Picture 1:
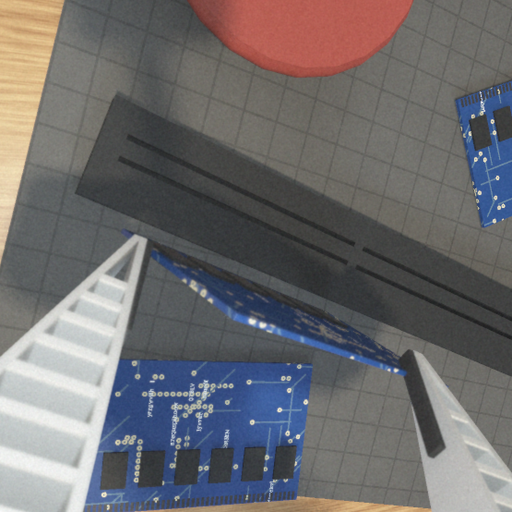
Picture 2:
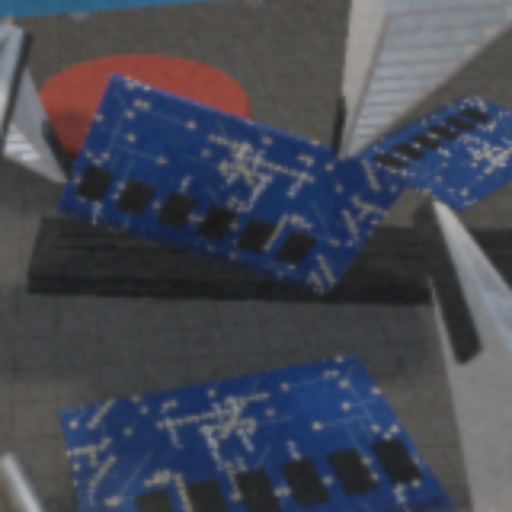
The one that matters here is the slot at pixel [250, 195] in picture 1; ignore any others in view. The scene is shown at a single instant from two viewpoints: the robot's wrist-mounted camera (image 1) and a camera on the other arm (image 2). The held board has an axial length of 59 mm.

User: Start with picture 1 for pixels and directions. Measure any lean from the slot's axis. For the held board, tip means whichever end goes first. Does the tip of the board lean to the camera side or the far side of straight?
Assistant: It leans to the camera side, by 16°.

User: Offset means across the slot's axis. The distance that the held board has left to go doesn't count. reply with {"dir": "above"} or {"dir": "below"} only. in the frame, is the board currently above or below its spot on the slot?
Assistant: {"dir": "below"}

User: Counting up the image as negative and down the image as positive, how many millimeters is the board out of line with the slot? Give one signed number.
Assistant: +29.7 mm

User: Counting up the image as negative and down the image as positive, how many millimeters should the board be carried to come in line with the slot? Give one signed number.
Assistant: -29.7 mm

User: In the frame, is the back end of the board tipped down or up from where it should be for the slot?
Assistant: down

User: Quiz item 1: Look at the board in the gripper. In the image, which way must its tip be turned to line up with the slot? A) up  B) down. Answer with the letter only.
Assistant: B

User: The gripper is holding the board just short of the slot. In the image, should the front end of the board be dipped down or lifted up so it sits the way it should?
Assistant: down

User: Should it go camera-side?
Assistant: No.
